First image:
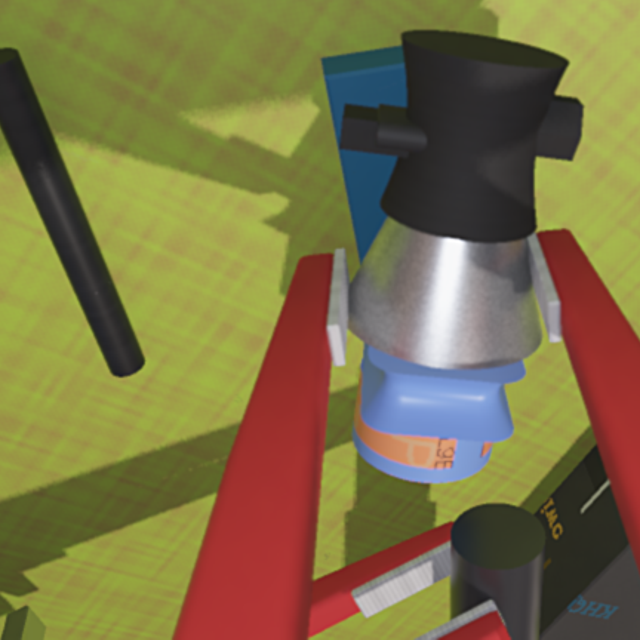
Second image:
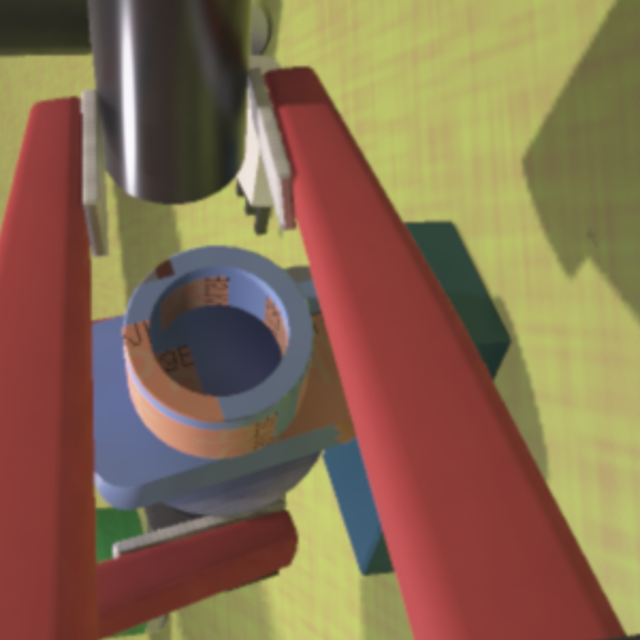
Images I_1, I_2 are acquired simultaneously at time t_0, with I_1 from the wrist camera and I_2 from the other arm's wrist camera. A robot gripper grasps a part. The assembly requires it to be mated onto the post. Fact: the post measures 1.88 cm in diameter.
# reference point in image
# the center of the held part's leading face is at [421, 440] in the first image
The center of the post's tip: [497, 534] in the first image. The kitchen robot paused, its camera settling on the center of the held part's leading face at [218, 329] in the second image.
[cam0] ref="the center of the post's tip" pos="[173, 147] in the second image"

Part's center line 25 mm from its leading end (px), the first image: [441, 321]
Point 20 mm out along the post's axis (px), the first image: [500, 452]
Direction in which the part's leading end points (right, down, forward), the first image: [-0.16, 0.91, 0.39]
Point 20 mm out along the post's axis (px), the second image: [175, 239]
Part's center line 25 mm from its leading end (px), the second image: [216, 396]
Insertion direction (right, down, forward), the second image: [0.01, -0.66, -0.75]
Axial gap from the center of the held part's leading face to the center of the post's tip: 22.2 mm
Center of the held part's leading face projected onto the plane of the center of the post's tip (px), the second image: [220, 231]
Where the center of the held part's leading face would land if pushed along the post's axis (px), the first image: [423, 532]
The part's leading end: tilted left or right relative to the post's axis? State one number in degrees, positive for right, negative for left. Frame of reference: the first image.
-8.2
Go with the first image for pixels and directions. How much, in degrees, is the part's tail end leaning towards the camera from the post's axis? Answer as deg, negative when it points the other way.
-3.4
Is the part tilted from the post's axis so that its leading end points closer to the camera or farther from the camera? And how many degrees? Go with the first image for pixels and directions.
3.4° closer
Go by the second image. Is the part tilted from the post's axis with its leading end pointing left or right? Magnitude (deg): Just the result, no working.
0.1° left
